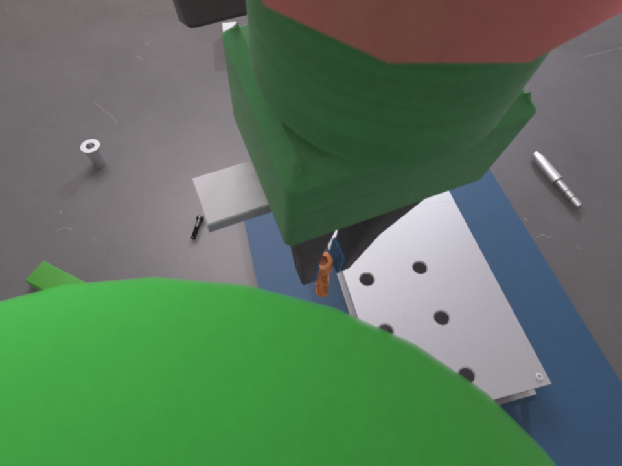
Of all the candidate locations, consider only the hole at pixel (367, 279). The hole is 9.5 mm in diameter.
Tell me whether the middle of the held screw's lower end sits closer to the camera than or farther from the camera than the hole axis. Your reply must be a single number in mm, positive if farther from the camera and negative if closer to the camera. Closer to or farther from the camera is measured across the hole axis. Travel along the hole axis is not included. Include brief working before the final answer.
Lower end at (322, 291), hole at (367, 279)
Gap along the axis ≈ 22.0 mm
Pushed straight in, it lands at (321, 306)
Its miss has a component of 34.7 px closer to the camera
Scale that way ≈ 1.34 px/mm
Offset = 34.7 / 1.34 = 25.9 mm
=> -25.9
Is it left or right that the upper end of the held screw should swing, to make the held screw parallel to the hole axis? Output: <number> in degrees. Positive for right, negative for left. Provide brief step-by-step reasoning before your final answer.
Lower end at (322, 291)
30 mm back along its center line: (322, 268)
If it were straight, that would be at (323, 267)
The difference has a component of 1.4 px left
At about 1.76 px/mm, that's 1.4 / 1.76 = 0.8 mm
Its upper end leans asin(0.8 / 30) = 2° that way, so its lower end points right
=> 2
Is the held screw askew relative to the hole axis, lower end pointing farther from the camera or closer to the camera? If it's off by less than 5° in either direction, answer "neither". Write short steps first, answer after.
Lower end at (322, 291)
30 mm back along its center line: (322, 268)
If it were straight, that would be at (323, 267)
The difference has a component of 0.8 px closer to the camera
At about 1.54 px/mm, that's 0.8 / 1.54 = 0.5 mm
Its upper end leans asin(0.5 / 30) = 1° that way, so its lower end points farther from the camera
=> neither
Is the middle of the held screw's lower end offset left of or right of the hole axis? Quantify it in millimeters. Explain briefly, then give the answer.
Lower end at (322, 291), hole at (367, 279)
Gap along the axis ≈ 22.0 mm
Pushed straight in, it lands at (321, 306)
Its miss has a component of 41.3 px left
Scale that way ≈ 1.5 px/mm
Offset = 41.3 / 1.5 = 27.5 mm
=> left, 27.5 mm
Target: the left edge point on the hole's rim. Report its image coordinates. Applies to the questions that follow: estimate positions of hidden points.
(360, 278)
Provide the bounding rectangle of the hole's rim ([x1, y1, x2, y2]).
[360, 273, 373, 285]
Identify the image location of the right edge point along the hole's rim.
(373, 280)
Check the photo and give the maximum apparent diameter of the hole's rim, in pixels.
14 px
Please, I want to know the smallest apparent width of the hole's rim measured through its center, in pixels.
12 px
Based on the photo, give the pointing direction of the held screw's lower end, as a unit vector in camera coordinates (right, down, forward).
[0.02, 0.56, 0.83]
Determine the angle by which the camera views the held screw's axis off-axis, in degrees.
26°
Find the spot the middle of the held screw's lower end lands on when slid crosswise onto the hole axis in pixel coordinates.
(370, 262)
